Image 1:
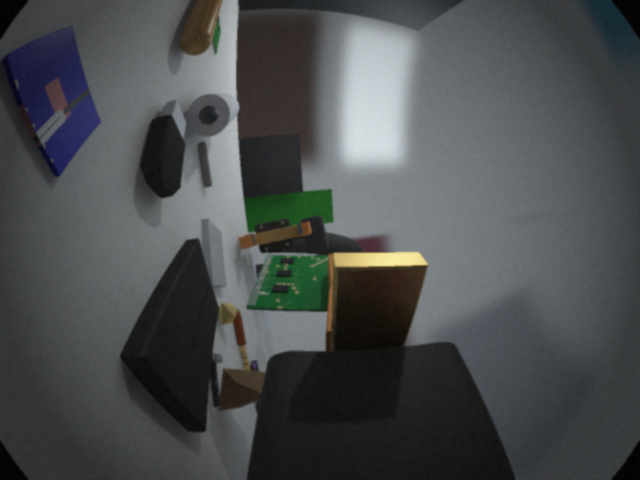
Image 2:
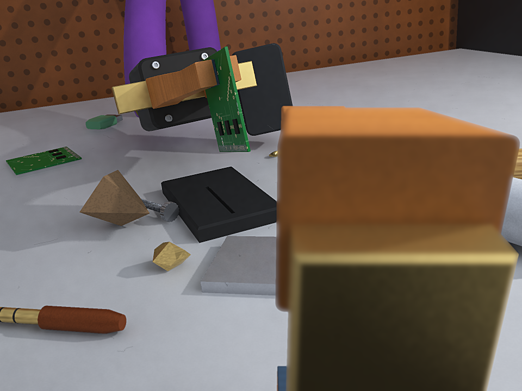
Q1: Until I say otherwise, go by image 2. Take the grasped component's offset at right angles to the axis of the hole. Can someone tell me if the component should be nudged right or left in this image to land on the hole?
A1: It should be nudged left.
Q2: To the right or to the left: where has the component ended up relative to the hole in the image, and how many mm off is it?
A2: To the right, 12.0 mm
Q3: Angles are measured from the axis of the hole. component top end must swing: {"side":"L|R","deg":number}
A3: {"side":"R","deg":6}
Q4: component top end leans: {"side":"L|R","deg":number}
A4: {"side":"L","deg":6}
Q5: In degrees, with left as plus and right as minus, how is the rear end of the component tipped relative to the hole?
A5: +6°
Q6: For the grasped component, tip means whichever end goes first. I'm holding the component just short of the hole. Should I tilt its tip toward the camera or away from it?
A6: Away from the camera.
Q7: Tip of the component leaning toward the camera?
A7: Yes
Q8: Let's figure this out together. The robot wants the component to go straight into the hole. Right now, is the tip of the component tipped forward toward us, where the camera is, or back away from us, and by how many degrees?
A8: Forward toward us, 13 degrees.
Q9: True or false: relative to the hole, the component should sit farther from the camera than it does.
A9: True
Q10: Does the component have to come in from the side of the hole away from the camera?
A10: No
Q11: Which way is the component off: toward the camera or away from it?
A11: Toward the camera, 12.2 mm.
